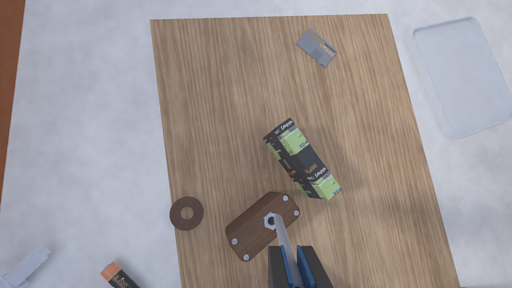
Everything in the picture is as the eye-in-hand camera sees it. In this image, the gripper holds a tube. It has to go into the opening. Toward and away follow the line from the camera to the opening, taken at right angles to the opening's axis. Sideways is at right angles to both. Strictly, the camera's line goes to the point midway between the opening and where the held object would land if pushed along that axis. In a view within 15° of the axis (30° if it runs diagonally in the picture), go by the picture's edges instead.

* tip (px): [277, 218]
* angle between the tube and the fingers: 0°
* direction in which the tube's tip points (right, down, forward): [0.00, 0.00, 1.00]
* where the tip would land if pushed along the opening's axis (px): [271, 214]
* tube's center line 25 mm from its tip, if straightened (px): [287, 222]

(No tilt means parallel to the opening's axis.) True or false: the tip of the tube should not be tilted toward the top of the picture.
True

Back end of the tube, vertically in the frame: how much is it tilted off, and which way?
14°, down

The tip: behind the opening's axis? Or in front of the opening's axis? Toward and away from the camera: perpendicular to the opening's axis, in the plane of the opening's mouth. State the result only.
in front

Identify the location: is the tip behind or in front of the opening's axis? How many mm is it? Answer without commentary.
3.2 mm in front

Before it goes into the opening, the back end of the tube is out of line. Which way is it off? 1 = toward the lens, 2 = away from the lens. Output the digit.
1

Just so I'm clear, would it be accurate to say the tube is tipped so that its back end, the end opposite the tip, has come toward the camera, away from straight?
Yes
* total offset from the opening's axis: 5.5 mm
